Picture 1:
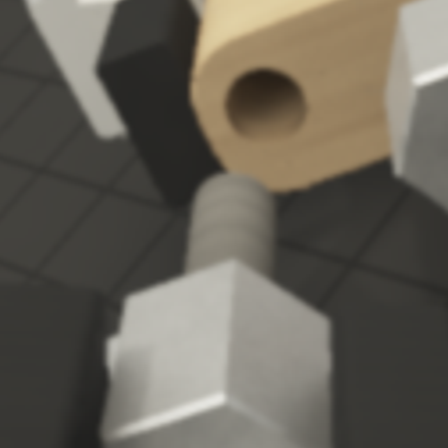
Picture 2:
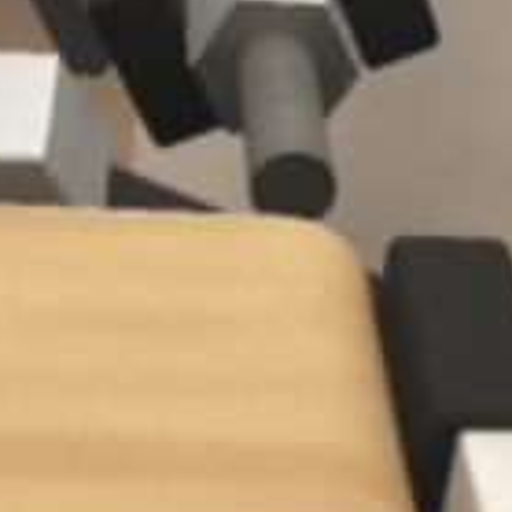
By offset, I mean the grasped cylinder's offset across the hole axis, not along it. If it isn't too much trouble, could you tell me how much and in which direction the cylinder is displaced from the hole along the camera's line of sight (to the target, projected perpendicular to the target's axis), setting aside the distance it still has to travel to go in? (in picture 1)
2.7 mm away from the camera
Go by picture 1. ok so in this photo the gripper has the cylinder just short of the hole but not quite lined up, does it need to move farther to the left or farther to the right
farther to the right
